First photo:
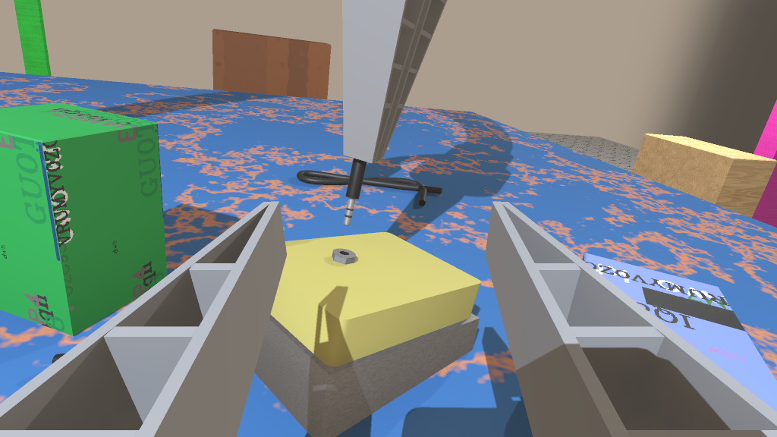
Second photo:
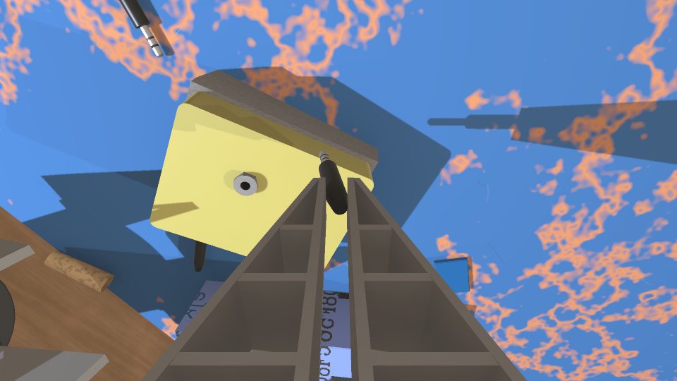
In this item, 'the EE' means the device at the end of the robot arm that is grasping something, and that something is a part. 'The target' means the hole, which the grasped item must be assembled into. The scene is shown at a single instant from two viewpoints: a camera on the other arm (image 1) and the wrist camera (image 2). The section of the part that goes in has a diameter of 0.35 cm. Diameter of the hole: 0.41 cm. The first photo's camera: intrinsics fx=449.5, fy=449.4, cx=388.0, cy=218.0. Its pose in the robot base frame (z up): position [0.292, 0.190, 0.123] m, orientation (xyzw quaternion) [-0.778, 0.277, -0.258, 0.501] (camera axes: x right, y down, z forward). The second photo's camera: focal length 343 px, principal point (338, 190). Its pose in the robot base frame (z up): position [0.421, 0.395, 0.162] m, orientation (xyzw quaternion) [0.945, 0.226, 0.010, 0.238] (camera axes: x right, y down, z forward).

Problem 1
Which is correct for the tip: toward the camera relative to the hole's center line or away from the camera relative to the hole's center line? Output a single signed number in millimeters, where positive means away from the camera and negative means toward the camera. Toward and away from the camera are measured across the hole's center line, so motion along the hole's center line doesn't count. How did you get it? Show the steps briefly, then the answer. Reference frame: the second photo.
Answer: The second photo: tip at (323, 154), hole at (245, 185)
The first photo: tip at (346, 225), hole at (344, 253)
Let g be the gap along the axis, d the offset away from the second photo's camera, and s the offset to the right in the second photo
s ≈ 27.5 mm
In the second photo it looks -22.4 mm out along the axis: 0.53 g + 0.83 d - 0.15 s = -22.4
In the first photo it looks 13.6 mm out along the axis: 0.93 g - 0.21 d + 0.29 s = 13.6
Solving: g = 0.9 mm, d = -22.6 mm
=> -22.6
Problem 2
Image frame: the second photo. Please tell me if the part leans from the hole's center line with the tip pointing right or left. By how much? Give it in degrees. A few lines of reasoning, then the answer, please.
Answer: Tip at (323, 154)
30 mm back along its center line: (334, 189)
If it were straight, that would be at (323, 193)
The difference has a component of 9.7 px right
At about 3.12 px/mm, that's 9.7 / 3.12 = 3.1 mm
Its tail end leans asin(3.1 / 30) = 6° that way, so its tip points left
=> left, 6°
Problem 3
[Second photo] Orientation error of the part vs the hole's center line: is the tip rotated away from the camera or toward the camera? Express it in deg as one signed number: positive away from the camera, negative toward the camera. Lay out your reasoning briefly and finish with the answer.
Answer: Tip at (323, 154)
30 mm back along its center line: (334, 189)
If it were straight, that would be at (323, 193)
The difference has a component of 6.1 px toward the camera
At about 2.75 px/mm, that's 6.1 / 2.75 = 2.2 mm
Its tail end leans asin(2.2 / 30) = 4° that way, so its tip points away from the camera
=> +4
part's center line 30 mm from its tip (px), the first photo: (359, 165)
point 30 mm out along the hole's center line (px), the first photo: (359, 184)
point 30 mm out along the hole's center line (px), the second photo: (227, 229)
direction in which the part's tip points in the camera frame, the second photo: [-0.15, -0.46, 0.87]
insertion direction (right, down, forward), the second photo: [-0.04, -0.51, 0.86]
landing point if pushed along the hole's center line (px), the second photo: (323, 153)
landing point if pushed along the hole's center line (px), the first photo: (346, 226)
